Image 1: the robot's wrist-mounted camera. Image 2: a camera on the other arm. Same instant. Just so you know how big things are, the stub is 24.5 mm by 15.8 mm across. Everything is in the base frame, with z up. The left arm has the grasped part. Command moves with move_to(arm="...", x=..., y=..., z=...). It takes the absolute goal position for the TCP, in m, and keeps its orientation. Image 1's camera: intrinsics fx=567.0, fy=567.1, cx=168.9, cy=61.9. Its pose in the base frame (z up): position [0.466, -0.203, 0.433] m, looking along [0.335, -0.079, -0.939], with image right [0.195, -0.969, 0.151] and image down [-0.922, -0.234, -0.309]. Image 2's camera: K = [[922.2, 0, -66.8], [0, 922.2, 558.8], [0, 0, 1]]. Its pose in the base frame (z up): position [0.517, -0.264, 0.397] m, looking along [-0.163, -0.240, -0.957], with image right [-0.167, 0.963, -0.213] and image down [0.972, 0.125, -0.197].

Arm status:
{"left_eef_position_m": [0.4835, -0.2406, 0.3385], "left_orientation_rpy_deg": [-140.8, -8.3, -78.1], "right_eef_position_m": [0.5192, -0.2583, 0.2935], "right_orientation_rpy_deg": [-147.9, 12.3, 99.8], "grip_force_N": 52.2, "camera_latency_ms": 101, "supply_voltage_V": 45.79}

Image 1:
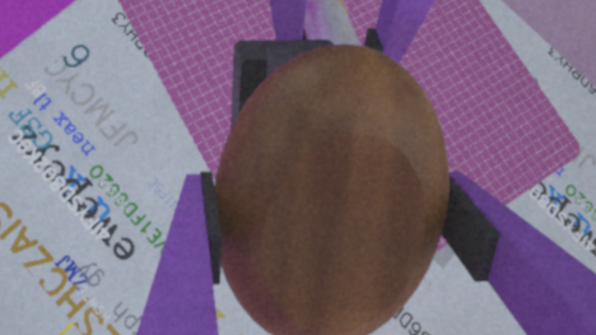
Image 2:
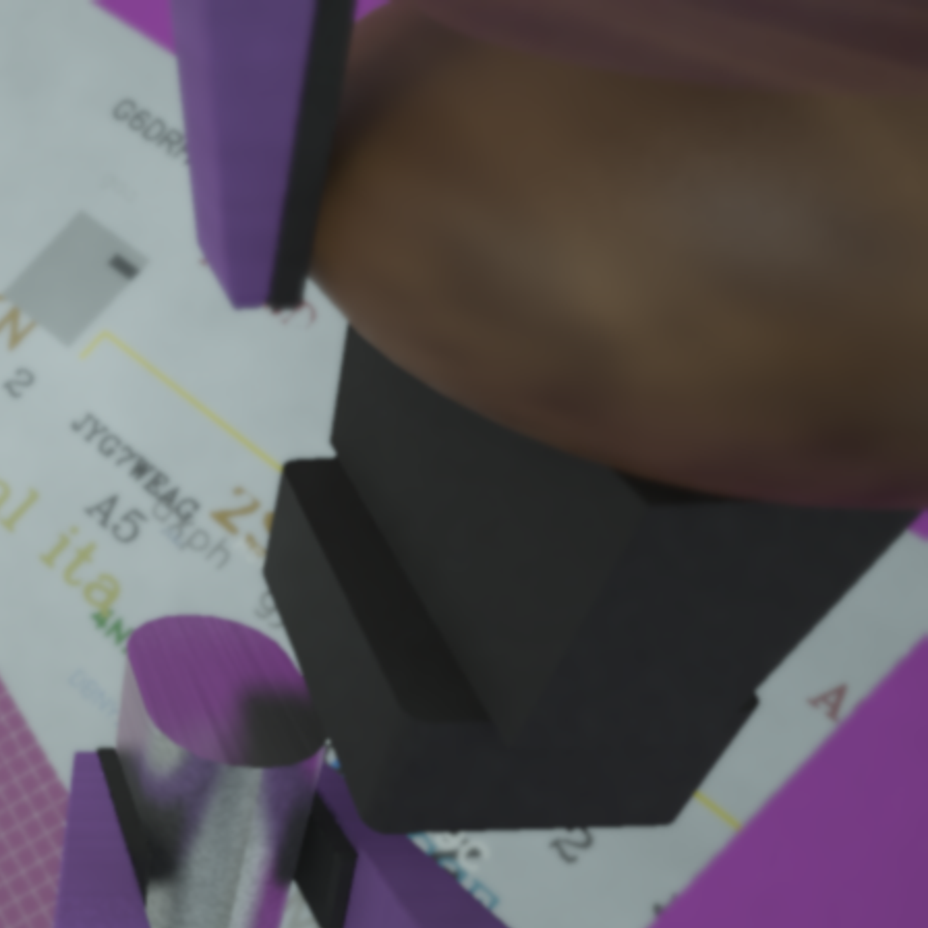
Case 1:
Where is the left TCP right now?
[0.4835, -0.2406, 0.3385]
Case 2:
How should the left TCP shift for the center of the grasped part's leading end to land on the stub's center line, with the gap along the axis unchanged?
move_to(arm="left", x=0.4828, y=-0.2577, z=0.3376)
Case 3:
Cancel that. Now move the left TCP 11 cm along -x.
move_to(arm="left", x=0.3735, y=-0.2406, z=0.3385)
